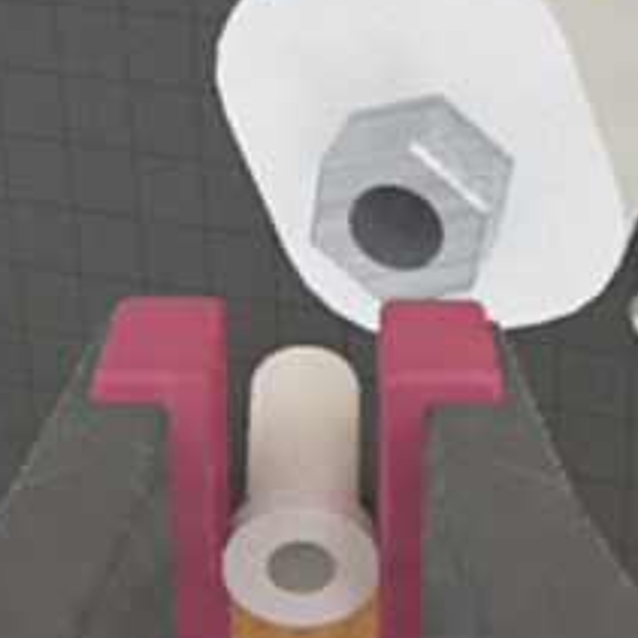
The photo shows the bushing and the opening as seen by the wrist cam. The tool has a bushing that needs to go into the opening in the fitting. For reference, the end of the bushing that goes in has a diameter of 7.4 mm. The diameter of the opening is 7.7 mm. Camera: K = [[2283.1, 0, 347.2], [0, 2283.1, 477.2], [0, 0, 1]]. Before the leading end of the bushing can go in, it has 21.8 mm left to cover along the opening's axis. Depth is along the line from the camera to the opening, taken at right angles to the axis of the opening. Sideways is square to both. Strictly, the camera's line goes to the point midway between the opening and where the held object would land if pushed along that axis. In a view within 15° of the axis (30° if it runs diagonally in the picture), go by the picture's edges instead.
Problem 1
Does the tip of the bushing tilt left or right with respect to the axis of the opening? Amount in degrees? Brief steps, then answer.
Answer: Tip at x=305, y=390
10 mm back along its center line: x=303, y=480
If it were straight, that would be at x=257, y=476
The difference has a component of 42.1 px right
At about 15.12 px/mm, that's 42.1 / 15.12 = 2.8 mm
Its back end leans asin(2.8 / 10) = 16° that way, so its tip points left
So: 16 deg left
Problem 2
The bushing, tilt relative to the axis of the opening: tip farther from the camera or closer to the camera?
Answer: farther
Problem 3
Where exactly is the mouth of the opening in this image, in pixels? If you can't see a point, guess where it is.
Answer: x=396, y=228
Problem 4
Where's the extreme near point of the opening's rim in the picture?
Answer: x=416, y=192
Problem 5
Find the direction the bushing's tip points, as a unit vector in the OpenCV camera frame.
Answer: [0.00, -0.63, 0.78]
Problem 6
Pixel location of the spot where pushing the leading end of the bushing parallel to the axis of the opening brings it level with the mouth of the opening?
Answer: x=396, y=228
